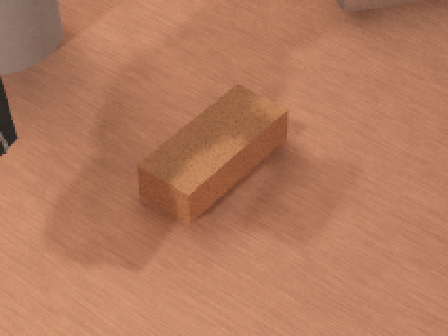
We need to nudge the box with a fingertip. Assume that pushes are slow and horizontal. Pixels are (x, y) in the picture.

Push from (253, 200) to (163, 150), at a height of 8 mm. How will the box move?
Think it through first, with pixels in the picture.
In the picture, it goes mostly left.
The center of mass is at (214, 151).
The push's line passes below the center of mass.
Pushing left, below the center of mass, turns it clockwise.
Answer: It slides, and turns clockwise by about 60° (seen from above).
